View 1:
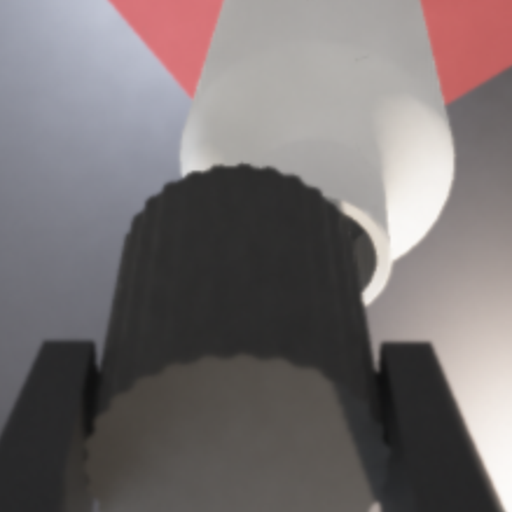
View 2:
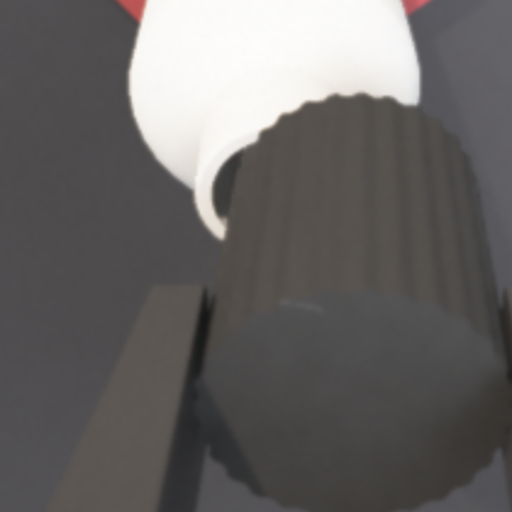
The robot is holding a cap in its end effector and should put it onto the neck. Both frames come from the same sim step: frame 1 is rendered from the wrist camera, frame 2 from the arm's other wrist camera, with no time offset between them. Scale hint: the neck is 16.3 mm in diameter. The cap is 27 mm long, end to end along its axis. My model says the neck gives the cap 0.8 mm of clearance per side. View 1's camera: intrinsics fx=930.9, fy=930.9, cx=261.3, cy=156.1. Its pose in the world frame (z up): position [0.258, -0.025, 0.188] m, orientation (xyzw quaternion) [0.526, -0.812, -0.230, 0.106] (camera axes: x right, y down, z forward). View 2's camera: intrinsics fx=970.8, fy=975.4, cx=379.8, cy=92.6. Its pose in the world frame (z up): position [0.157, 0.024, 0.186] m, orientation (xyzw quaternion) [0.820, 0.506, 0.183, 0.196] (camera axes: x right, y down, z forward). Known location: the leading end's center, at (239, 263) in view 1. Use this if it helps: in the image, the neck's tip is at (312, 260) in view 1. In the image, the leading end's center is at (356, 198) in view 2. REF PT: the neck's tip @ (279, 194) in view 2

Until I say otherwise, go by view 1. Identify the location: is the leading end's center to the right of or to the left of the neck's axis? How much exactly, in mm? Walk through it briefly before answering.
Leading end at (239, 263), neck at (312, 260)
Gap along the axis ≈ 1.1 mm
Pushed straight on, it lands at (240, 256)
Its miss has a component of 72.0 px left
Scale that way ≈ 9.71 px/mm
Offset = 72.0 / 9.71 = 7.4 mm
So: Left, 7.4 mm
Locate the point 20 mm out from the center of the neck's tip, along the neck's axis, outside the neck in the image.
(306, 398)
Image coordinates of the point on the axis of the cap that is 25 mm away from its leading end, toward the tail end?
(237, 453)
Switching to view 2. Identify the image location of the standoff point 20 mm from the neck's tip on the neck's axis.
(283, 344)
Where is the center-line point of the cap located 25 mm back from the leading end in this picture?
(354, 394)
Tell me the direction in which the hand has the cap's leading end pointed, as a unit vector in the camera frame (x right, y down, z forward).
[-0.02, -0.49, 0.87]
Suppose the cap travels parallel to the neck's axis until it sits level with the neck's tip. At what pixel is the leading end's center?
(355, 191)
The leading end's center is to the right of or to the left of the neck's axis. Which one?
Right
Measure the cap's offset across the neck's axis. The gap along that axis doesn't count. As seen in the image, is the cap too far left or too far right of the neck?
Too far right
